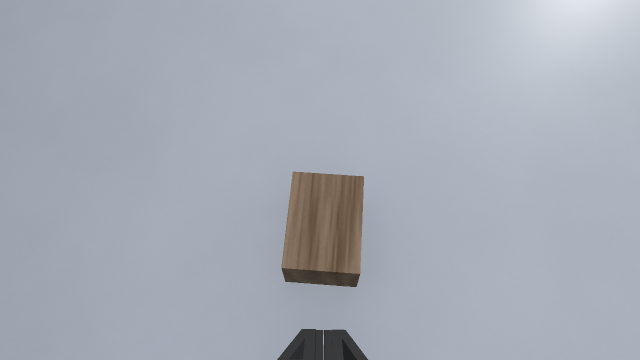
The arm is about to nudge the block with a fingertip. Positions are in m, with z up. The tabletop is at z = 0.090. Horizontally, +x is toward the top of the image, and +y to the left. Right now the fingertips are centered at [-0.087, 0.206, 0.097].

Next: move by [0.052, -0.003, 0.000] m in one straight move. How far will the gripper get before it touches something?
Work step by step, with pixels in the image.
Path of the gripper's tip: [323, 342] to [331, 194]
Height above the table: 0.007 m to 0.007 m
After 0.016 m, a finger hits the block at [347, 279].
Answer: About 0.016 m
